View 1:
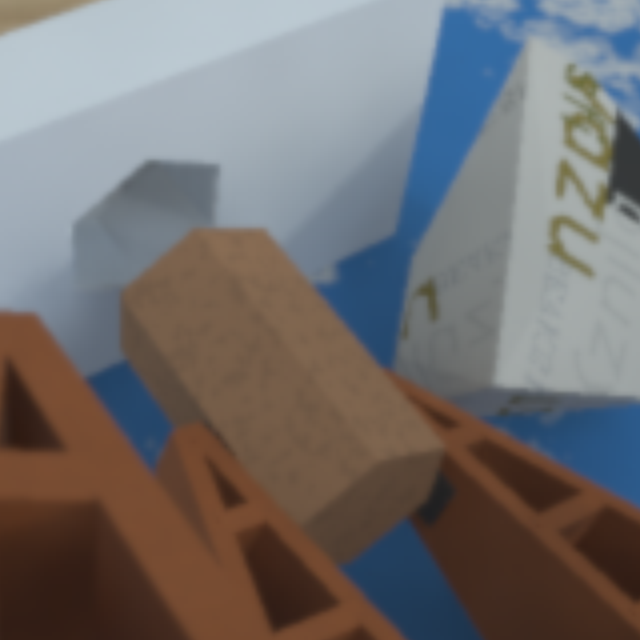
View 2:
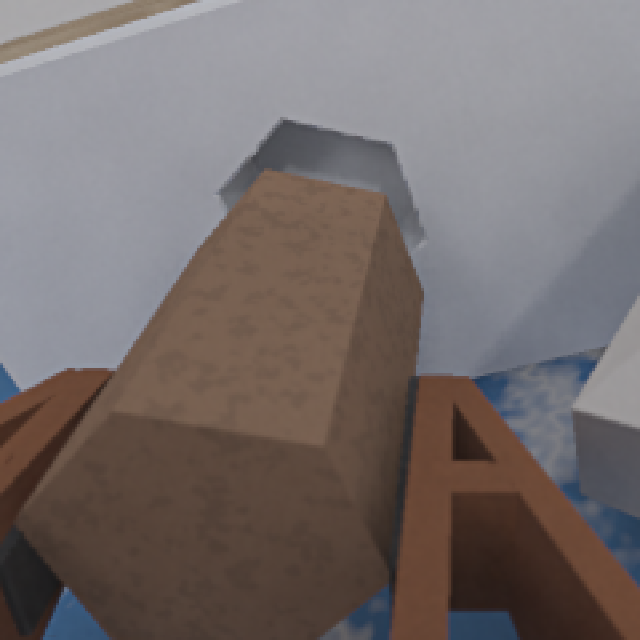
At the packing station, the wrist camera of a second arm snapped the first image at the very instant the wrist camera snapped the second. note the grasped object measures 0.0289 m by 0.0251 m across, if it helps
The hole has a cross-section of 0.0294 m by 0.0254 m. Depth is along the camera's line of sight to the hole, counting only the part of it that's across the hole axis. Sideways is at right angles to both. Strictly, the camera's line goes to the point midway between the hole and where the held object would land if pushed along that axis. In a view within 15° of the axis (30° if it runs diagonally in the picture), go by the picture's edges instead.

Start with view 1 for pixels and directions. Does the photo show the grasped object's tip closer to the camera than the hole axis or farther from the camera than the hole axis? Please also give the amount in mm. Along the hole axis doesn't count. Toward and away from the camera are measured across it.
farther, 1.4 mm
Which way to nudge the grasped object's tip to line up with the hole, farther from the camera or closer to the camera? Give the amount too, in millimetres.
closer, 1.4 mm
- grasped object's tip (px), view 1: (192, 289)
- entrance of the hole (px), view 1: (146, 227)
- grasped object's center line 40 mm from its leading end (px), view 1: (341, 486)
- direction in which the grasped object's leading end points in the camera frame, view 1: [-0.48, -0.62, 0.61]
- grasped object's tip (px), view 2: (313, 270)
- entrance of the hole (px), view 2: (323, 218)
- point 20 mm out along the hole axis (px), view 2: (296, 288)
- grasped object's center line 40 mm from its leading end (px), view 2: (227, 501)
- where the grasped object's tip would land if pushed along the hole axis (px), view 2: (329, 226)
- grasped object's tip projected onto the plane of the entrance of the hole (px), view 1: (148, 232)
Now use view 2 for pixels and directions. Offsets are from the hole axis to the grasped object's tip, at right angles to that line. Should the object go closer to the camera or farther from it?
Closer
